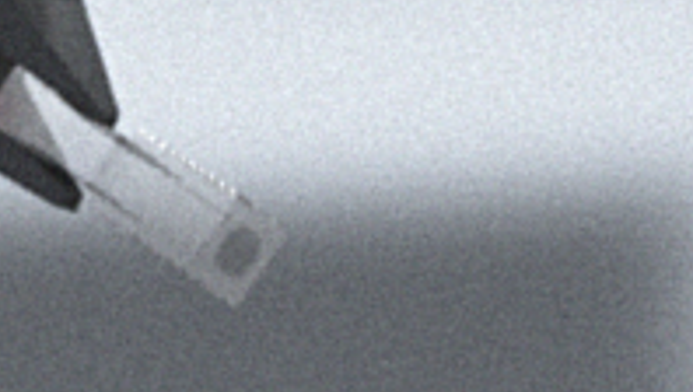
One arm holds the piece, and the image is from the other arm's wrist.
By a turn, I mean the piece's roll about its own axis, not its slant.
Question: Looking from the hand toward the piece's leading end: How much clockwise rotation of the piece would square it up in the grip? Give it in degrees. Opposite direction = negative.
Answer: 16
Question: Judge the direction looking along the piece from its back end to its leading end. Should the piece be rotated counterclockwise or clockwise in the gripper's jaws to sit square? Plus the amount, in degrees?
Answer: Clockwise, 16 deg
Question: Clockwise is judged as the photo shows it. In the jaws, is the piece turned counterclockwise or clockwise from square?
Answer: Clockwise
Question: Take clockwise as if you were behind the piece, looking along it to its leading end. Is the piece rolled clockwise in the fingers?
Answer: No
